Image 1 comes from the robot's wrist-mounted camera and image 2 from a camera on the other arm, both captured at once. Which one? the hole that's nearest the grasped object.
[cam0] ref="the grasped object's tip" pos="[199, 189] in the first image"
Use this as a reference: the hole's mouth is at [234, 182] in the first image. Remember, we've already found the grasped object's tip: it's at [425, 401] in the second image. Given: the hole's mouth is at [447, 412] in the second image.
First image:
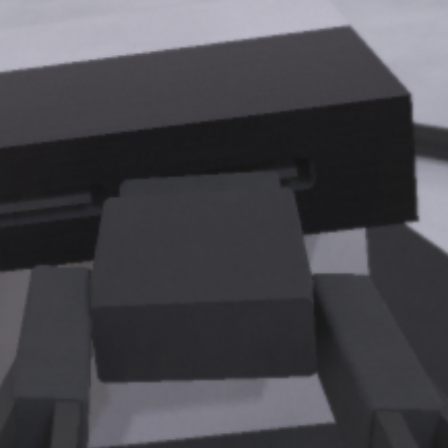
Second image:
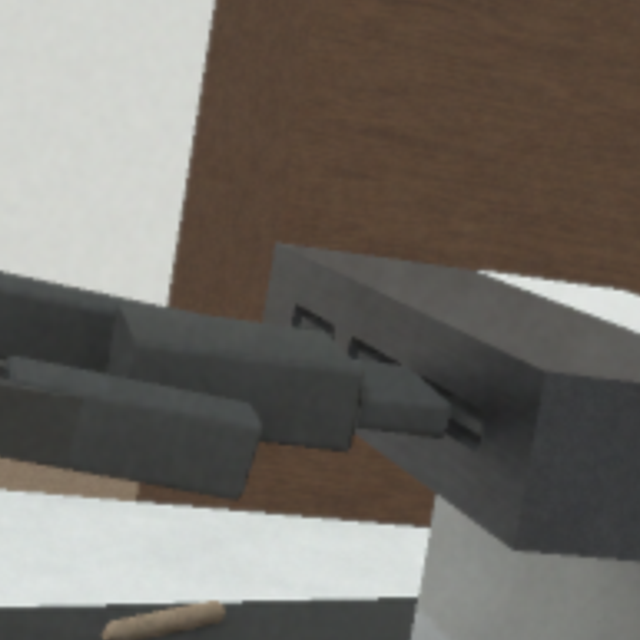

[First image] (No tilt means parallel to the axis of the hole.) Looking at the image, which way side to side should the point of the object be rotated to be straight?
Left
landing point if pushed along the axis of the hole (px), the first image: [198, 185]
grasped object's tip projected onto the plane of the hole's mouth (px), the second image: [433, 402]
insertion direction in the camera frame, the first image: [0.02, -0.29, 0.96]
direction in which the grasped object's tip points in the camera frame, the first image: [0.11, -0.30, 0.95]

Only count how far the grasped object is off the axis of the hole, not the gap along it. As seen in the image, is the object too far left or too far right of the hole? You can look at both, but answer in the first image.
Too far left

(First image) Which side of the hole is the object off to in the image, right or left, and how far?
Left, 5.3 mm

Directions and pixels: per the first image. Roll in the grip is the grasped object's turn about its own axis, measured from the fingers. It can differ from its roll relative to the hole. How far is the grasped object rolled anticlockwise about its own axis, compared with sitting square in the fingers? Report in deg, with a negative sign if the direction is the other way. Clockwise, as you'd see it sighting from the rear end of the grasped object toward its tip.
7
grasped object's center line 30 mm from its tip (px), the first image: [201, 299]
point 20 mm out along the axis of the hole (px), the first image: [255, 248]
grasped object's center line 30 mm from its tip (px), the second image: [189, 370]

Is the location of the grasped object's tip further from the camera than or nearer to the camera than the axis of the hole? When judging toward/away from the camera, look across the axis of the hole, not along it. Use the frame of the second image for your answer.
further

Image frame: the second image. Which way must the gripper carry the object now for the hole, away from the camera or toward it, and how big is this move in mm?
Toward the camera, 5.2 mm.
